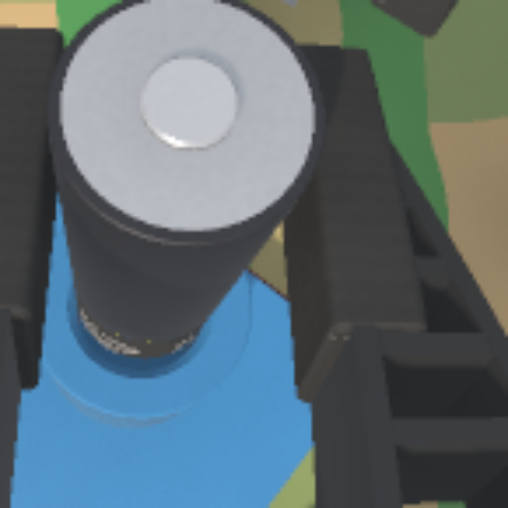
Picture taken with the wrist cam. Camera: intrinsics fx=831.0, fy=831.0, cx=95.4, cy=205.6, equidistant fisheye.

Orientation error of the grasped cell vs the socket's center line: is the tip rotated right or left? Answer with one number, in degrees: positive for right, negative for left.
0.2

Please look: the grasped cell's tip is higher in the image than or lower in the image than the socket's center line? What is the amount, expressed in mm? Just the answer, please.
0.3 mm higher
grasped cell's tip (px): (143, 291)
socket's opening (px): (141, 304)
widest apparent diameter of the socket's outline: 130 px
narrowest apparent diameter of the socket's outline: 127 px
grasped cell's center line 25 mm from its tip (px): (153, 252)
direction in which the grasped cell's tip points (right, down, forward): [0.01, 0.29, 0.96]
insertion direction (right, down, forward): [0.00, 0.30, 0.95]
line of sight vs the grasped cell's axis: 11.5°
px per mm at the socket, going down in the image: 5.9

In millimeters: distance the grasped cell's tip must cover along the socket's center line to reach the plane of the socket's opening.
Hard to tell from nearly end-on: about 0 to 13 mm. A look from the side would settle it.
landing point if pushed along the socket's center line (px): (140, 303)
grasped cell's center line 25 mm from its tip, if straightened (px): (154, 251)
